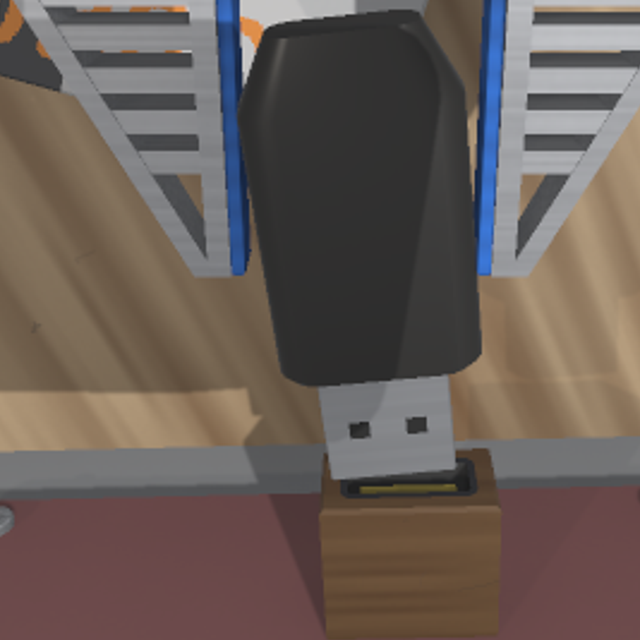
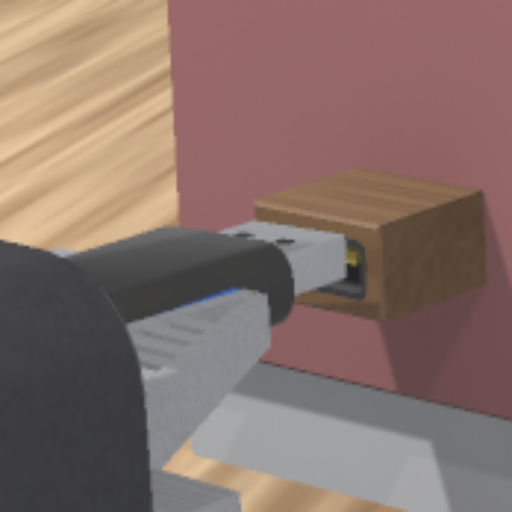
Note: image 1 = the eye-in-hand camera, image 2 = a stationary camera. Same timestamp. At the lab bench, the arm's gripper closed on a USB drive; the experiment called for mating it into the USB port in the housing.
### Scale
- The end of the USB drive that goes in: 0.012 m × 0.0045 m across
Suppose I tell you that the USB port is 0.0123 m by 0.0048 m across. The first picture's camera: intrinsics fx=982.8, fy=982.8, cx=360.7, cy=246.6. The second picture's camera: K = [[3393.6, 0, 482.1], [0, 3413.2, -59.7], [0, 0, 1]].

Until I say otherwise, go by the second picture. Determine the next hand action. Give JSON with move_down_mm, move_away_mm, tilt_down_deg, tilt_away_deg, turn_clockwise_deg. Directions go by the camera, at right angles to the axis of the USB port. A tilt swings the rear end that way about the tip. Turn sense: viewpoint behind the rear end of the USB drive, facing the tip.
{"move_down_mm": 1.8, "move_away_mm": 2.3, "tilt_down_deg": 0, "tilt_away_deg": 5, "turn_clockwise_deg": 0}
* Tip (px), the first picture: (393, 461)
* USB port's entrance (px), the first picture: (408, 477)
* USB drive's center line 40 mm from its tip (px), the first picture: (345, 60)
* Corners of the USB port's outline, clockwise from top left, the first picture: (347, 464), (466, 462), (471, 491), (346, 494)
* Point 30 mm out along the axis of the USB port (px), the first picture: (403, 201)
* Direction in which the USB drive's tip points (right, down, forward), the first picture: [0.11, 0.89, 0.43]
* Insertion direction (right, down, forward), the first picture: [0.03, 0.91, 0.40]
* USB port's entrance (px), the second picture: (315, 261)
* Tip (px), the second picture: (299, 248)
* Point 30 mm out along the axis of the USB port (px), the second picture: (103, 335)
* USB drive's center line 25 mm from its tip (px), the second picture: (135, 303)
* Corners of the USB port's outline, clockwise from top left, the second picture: (271, 230), (359, 247), (361, 294), (273, 275)
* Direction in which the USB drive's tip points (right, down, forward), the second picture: [0.58, -0.13, 0.80]
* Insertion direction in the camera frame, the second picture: [0.64, -0.16, 0.75]
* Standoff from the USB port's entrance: 3.9 mm
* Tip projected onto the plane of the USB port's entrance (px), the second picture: (325, 240)
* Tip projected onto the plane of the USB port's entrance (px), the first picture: (394, 493)

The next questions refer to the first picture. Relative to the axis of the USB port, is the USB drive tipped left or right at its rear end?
Left

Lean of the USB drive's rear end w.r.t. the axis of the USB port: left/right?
Left
